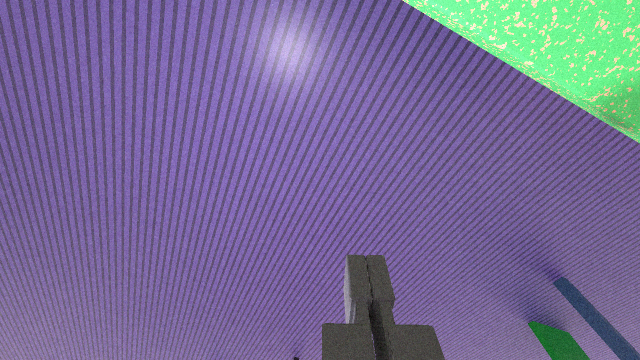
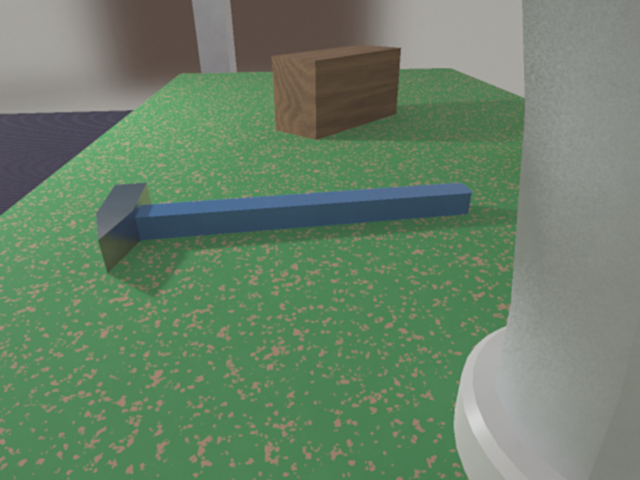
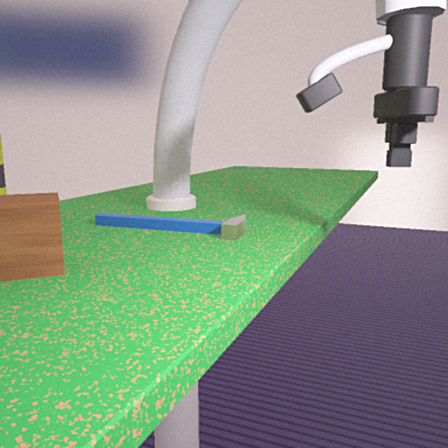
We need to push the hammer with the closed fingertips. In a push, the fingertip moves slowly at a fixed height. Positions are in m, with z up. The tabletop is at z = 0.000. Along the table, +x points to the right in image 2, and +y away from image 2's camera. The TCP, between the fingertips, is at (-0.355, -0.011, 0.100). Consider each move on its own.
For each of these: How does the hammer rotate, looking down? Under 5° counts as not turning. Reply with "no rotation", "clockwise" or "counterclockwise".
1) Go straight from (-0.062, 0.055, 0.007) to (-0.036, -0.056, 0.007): clockwise
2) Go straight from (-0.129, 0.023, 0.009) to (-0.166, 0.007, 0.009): counterclockwise
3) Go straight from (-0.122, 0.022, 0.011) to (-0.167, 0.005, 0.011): counterclockwise
